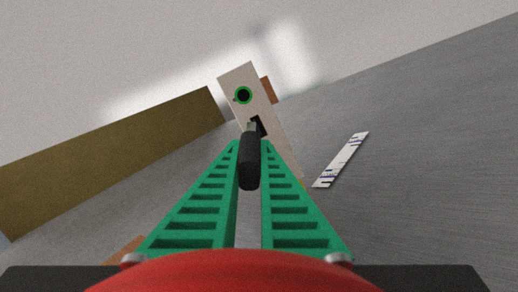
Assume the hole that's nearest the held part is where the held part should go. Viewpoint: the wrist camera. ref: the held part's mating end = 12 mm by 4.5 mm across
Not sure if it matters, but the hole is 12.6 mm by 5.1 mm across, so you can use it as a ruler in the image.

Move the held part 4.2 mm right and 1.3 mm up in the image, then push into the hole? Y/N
No. Swing the held part's rear end 3 degrees right and 19 degrees up in the image, pivoting on its leading end. Roll it 25 degrees counterclockwise, as seen from its rear end. Then make that move, and slide it straight in.
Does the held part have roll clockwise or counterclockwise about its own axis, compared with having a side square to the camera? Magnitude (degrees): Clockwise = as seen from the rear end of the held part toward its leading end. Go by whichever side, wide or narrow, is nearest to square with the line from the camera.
counterclockwise, 4 degrees
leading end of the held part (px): (251, 132)
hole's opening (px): (258, 126)
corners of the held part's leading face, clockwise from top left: (246, 121), (256, 121), (256, 142), (247, 142)
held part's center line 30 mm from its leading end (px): (249, 170)
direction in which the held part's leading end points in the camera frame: [-0.01, -0.53, 0.85]
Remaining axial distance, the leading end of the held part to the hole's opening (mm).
Can't tell exactly when looking along the axis: roughly 5 to 19 mm. A side view would settle it.
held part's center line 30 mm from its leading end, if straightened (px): (253, 145)
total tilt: 20 degrees
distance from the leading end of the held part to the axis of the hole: 4.4 mm
